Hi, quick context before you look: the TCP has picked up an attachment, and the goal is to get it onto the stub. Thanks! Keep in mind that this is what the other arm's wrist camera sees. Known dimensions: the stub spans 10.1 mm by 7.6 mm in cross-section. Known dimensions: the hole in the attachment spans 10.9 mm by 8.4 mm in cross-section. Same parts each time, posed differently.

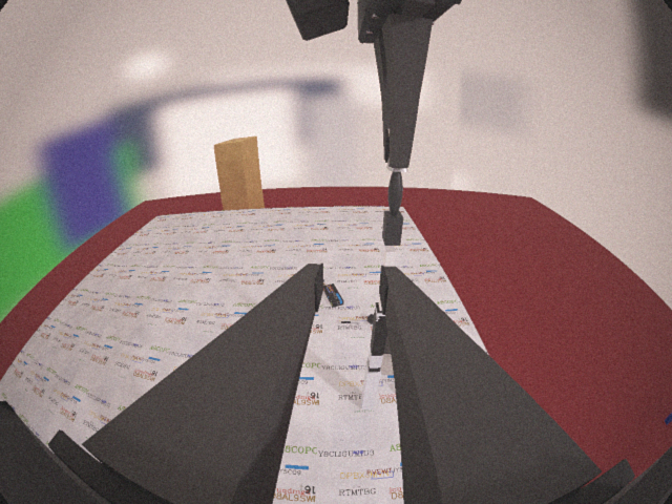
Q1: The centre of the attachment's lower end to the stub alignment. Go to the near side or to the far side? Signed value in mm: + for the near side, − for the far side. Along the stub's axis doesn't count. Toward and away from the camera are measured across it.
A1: 0.0
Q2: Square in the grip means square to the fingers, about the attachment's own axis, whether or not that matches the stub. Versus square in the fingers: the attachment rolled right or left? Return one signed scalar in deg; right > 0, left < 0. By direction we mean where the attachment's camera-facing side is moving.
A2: 0.0
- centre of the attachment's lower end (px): (391, 241)
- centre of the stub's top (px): (390, 248)
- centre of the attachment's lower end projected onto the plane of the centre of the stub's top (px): (390, 248)

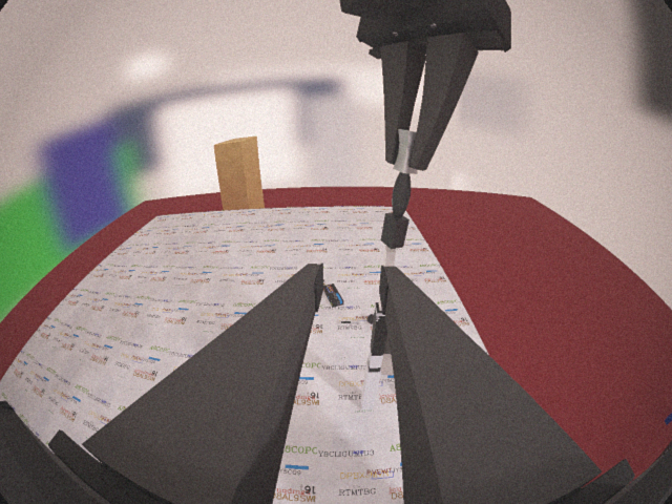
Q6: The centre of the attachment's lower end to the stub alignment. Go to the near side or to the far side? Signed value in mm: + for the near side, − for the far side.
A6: -4.7
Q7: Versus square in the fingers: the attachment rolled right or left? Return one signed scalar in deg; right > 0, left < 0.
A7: -13.0
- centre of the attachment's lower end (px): (391, 243)
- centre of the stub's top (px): (390, 248)
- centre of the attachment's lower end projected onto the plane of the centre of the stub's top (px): (391, 251)

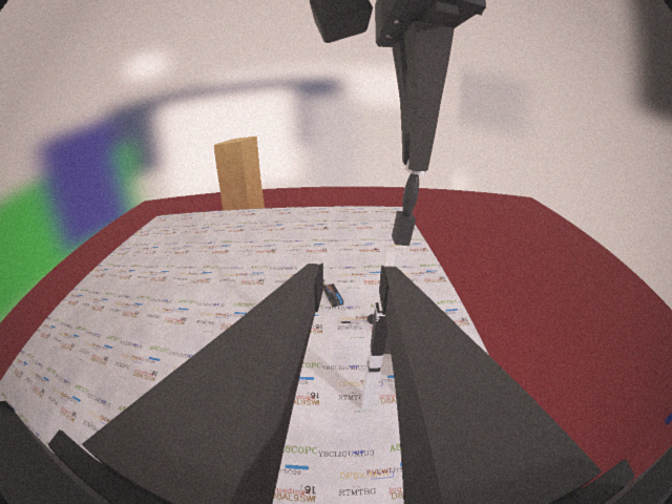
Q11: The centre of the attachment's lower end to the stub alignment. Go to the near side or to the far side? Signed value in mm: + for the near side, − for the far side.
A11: 5.3
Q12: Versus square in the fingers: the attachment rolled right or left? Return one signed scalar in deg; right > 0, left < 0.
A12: 1.1
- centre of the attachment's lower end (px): (400, 241)
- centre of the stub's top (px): (390, 248)
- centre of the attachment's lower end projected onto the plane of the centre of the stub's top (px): (399, 246)

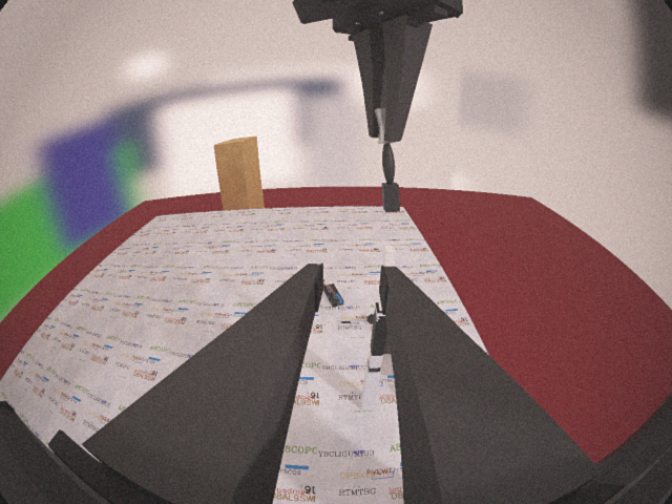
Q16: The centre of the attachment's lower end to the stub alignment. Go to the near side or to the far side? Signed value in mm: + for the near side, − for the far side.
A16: 30.2
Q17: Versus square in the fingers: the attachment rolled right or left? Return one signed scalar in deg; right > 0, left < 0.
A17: -26.7
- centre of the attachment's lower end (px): (391, 209)
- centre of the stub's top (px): (390, 248)
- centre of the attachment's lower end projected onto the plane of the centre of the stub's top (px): (389, 233)

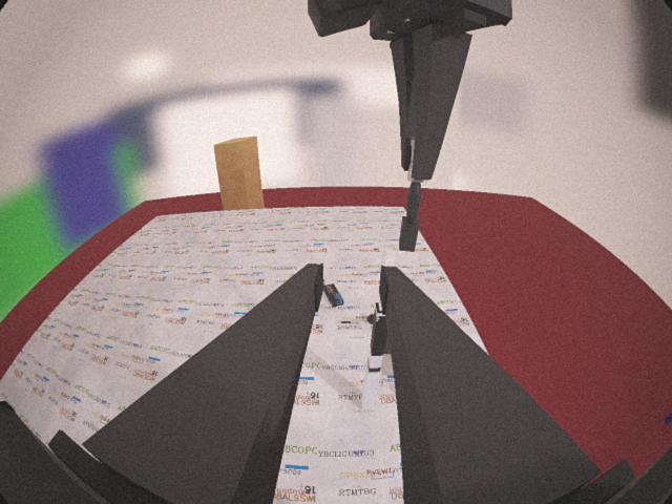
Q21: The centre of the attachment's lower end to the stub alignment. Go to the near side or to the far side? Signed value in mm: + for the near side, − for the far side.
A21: 4.2
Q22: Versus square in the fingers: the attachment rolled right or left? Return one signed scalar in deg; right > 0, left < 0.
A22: -17.7
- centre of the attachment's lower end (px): (406, 246)
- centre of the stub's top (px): (390, 248)
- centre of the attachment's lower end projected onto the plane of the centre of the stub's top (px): (406, 248)

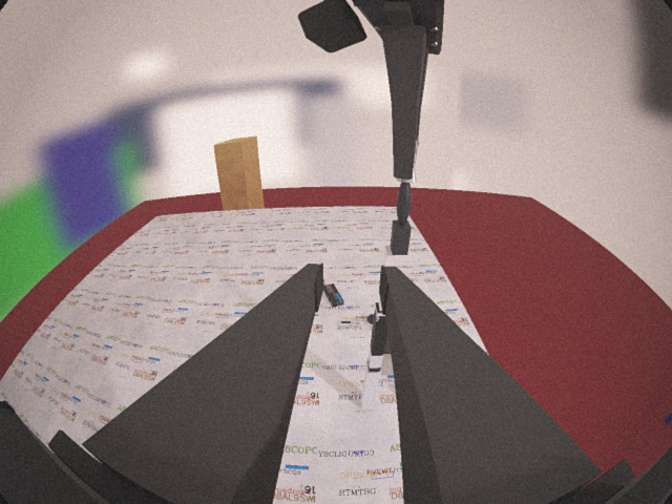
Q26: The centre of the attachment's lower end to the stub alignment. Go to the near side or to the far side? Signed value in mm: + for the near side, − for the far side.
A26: -1.4
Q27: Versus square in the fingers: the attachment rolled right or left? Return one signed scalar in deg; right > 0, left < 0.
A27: 16.3
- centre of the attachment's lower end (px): (398, 250)
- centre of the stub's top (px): (390, 248)
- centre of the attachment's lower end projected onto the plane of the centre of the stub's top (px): (398, 250)

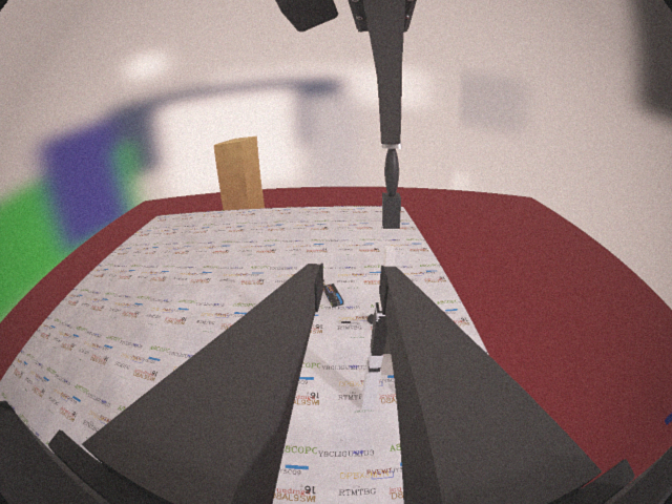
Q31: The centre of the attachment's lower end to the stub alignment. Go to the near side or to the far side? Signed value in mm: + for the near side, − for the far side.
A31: -4.4
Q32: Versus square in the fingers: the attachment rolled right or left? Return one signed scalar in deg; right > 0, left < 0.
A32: 2.6
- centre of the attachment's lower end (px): (390, 225)
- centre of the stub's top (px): (390, 248)
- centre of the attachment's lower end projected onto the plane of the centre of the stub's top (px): (388, 251)

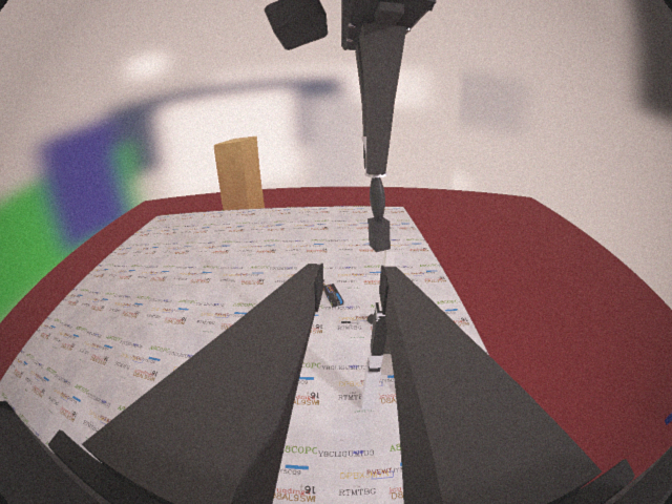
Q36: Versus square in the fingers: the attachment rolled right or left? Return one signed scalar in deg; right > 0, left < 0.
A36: 16.3
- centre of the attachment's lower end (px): (379, 247)
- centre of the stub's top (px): (390, 248)
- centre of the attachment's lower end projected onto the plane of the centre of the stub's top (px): (379, 248)
